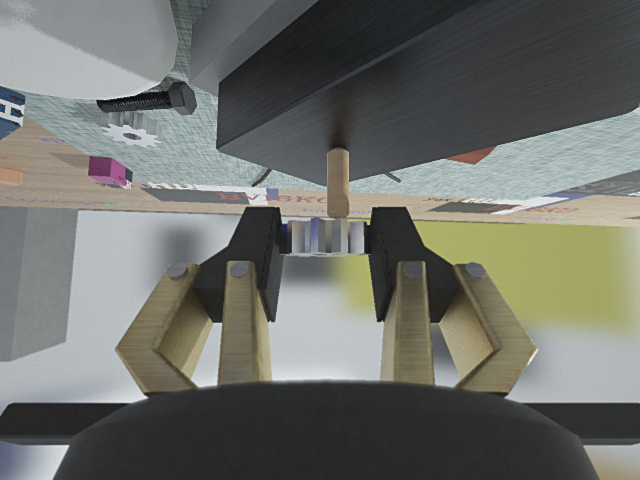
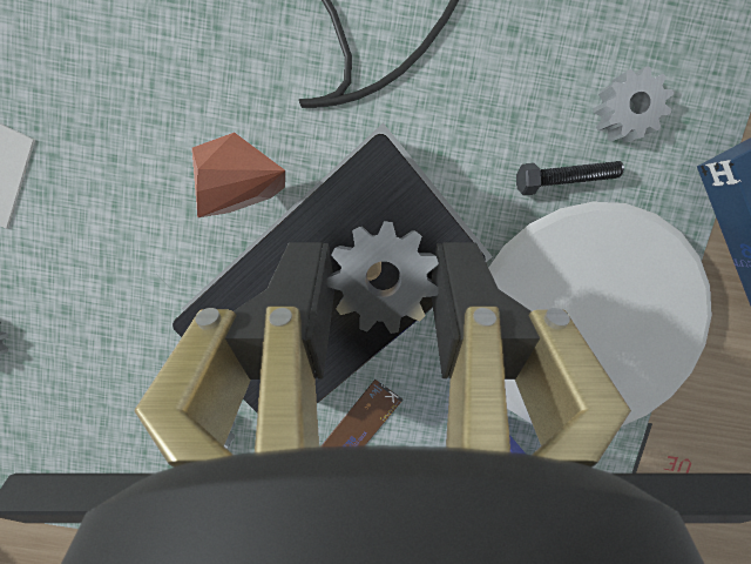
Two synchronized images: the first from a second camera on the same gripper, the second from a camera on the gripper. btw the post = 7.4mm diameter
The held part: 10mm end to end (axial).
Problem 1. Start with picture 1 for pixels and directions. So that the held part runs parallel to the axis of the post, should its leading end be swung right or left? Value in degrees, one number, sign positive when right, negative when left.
0
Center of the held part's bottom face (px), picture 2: (383, 274)
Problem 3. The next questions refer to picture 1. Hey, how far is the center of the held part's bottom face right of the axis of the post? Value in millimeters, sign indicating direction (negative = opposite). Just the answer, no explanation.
-4.3
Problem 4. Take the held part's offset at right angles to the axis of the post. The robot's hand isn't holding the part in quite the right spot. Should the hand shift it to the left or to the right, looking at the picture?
It should shift it to the right.
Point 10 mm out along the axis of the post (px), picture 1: (338, 247)
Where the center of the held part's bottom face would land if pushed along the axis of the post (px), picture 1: (325, 216)
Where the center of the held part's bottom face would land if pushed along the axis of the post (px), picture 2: (383, 272)
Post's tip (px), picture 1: (338, 217)
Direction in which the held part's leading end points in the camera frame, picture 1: [0.00, -0.99, 0.11]
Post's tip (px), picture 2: (368, 268)
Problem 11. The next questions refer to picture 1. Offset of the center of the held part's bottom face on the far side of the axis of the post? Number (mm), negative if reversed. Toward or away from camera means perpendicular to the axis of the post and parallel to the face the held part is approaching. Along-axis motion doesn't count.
-1.3
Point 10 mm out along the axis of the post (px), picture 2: (367, 273)
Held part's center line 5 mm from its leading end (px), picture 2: (383, 276)
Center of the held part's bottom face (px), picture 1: (325, 225)
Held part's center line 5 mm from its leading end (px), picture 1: (325, 240)
